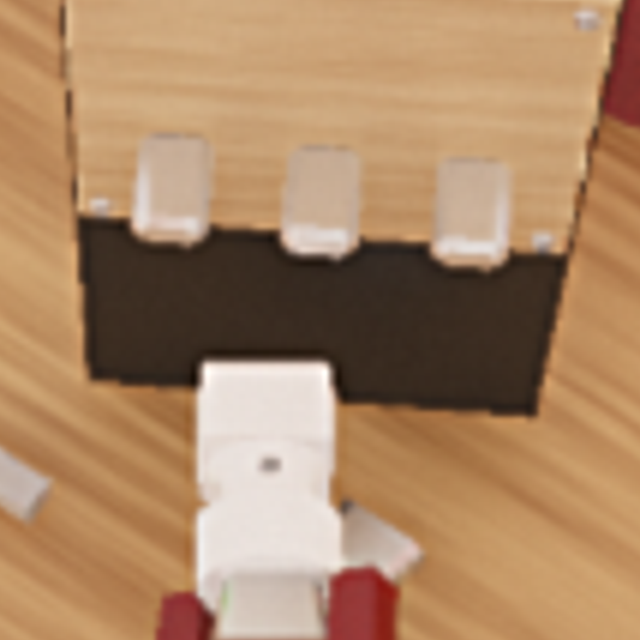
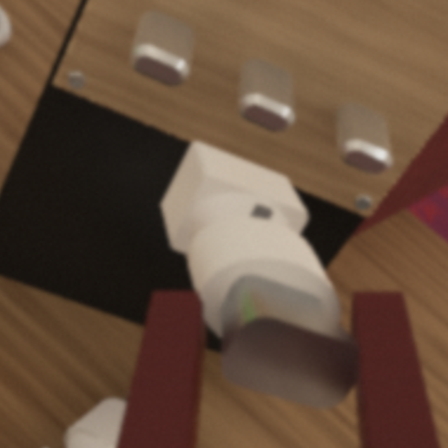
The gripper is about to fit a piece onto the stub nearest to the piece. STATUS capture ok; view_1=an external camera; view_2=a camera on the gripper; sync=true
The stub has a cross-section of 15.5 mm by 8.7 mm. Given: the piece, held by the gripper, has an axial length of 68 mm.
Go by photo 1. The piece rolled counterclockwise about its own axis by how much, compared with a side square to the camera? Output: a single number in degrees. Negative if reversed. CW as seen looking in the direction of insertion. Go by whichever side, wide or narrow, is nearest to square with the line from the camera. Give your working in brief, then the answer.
Across its leading end, its midline runs from x=201, y=396 to x=326, y=398
Square to the camera, that would run from x=201, y=399 to x=327, y=395
So it's rolled about 4° clockwise
Answer: -4

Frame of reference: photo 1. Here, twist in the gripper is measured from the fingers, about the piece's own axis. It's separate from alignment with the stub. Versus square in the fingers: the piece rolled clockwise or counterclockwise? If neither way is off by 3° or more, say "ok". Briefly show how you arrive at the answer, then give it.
Across its leading end, its midline runs from x=201, y=396 to x=326, y=398
Square in the fingers, that would run from x=207, y=417 to x=321, y=377
So it's rolled about 28° clockwise
Answer: Clockwise

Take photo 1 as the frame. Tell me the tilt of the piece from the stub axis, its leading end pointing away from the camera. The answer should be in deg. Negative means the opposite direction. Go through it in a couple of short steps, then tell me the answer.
If it were straight, the piece would be seen about 62° from end-on
It's seen about 44° from end-on
Its tail end leans 62 - 44 = 18° towards the camera, so its leading end points away from the camera
Answer: 18

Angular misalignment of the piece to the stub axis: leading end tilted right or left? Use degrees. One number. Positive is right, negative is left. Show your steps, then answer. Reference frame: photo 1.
Leading end at x=264, y=397
50 mm back along its center line: x=270, y=586
If it were straight, that would be at x=243, y=629
The difference has a component of 24.0 px right
At about 5.28 px/mm, that's 24.0 / 5.28 = 4.5 mm
Its tail end leans asin(4.5 / 50) = 5° that way, so its leading end points left
Answer: -5

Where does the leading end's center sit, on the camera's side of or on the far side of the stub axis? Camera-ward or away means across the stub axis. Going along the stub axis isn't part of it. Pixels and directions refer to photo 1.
Far side

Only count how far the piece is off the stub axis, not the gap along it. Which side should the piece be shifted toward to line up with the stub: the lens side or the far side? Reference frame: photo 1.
the lens side
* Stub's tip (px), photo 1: x=318, y=247
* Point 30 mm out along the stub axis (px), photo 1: x=307, y=379
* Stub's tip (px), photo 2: x=266, y=117
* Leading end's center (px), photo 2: x=225, y=192
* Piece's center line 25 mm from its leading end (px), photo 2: x=245, y=242
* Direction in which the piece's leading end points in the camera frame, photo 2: [-0.22, -0.41, 0.88]
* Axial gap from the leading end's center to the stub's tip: 32.7 mm
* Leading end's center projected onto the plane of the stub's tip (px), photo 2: x=231, y=115
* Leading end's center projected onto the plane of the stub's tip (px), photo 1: x=277, y=253

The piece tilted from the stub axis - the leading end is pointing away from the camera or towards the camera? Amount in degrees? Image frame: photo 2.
14° away

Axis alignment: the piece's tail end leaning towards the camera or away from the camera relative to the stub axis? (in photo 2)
Towards

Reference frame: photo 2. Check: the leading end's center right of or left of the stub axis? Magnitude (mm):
9.0 mm left
